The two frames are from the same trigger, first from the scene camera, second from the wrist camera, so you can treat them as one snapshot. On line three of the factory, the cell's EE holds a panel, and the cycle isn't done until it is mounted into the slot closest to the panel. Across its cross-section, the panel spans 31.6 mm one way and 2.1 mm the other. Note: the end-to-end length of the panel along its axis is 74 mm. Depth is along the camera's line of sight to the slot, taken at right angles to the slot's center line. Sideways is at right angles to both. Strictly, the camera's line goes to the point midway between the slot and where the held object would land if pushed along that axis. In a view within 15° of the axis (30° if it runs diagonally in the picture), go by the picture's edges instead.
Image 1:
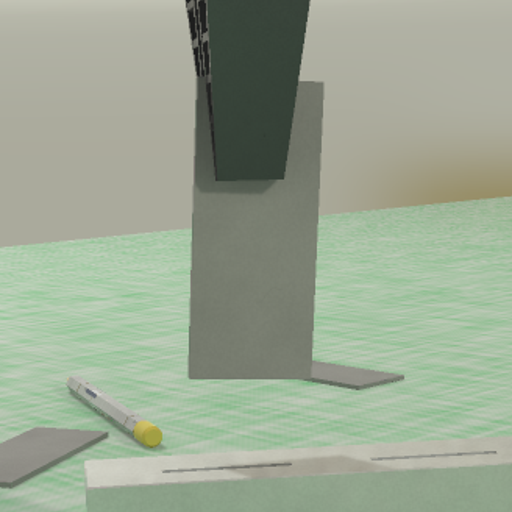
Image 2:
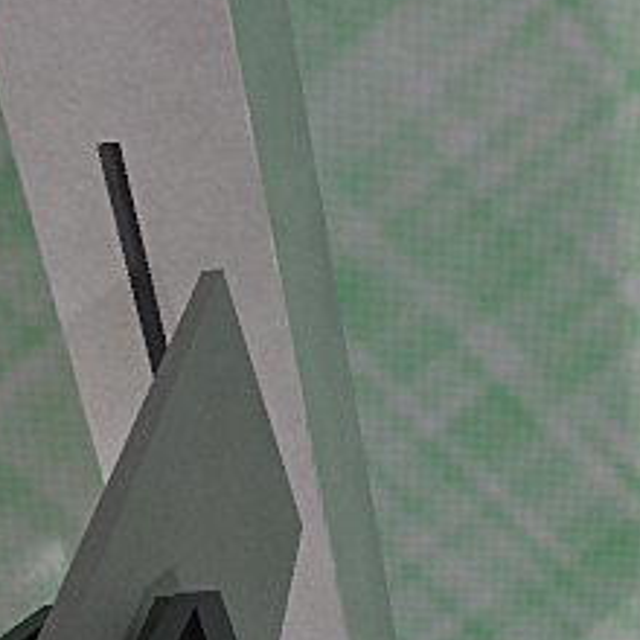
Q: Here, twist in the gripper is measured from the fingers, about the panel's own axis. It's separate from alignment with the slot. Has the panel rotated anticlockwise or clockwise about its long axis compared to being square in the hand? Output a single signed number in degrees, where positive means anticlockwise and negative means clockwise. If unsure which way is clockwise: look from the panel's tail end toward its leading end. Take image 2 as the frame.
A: 4
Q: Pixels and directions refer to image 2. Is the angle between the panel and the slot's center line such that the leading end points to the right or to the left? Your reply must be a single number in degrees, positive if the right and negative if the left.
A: -3
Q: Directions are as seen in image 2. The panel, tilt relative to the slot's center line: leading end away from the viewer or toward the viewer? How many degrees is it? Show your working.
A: If it were straight, the panel would be seen about 27° from end-on
It's seen about 29° from end-on
Its tail end leans 29 - 27 = 2° away from the viewer, so its leading end points toward the viewer
=> Toward, 2 deg
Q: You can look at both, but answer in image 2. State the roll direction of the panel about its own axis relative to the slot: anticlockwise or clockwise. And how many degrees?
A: Anticlockwise, 4 deg
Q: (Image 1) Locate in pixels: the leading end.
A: (249, 378)
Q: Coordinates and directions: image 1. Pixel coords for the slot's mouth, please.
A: (227, 467)
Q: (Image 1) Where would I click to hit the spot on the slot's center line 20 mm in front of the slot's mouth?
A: (225, 387)
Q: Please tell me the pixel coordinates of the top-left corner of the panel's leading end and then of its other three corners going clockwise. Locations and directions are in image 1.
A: (187, 378), (309, 378), (311, 379), (189, 379)
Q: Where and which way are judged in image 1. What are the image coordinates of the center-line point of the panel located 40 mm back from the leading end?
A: (255, 220)
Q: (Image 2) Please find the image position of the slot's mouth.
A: (141, 281)
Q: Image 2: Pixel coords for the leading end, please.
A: (255, 405)
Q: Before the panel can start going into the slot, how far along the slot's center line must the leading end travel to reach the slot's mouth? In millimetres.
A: 19.0 mm
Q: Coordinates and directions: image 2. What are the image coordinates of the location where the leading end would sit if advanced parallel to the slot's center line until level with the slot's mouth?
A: (284, 338)
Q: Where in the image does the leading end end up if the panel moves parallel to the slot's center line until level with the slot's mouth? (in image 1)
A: (251, 451)
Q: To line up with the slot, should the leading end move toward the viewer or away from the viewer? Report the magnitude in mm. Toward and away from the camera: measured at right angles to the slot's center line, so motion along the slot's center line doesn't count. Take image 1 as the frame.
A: Toward, 15.5 mm
